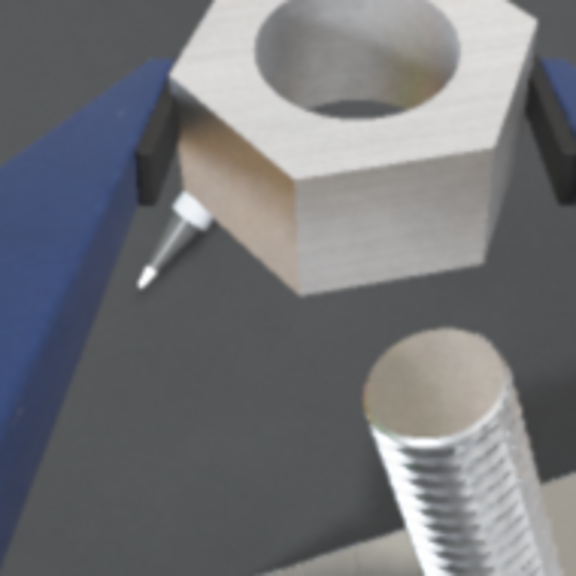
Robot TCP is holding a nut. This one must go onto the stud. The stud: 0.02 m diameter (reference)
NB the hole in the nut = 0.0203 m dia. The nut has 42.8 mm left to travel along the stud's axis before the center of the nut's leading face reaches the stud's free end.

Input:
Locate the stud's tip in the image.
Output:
[434, 382]

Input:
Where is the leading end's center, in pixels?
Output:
[357, 165]

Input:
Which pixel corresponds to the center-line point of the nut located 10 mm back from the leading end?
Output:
[357, 98]

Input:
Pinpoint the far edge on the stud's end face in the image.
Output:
[419, 333]

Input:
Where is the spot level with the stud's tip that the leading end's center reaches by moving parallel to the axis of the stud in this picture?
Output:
[437, 420]

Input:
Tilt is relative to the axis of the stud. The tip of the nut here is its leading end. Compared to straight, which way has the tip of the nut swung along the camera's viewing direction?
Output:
Away from the camera

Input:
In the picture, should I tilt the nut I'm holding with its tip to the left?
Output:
No

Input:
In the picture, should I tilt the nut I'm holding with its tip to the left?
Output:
No

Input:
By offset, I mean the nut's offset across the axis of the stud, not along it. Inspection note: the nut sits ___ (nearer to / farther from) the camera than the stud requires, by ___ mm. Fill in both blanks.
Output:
Nearer to, 6.1 mm

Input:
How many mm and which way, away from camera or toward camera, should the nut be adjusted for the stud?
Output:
6.1 mm away from the camera.
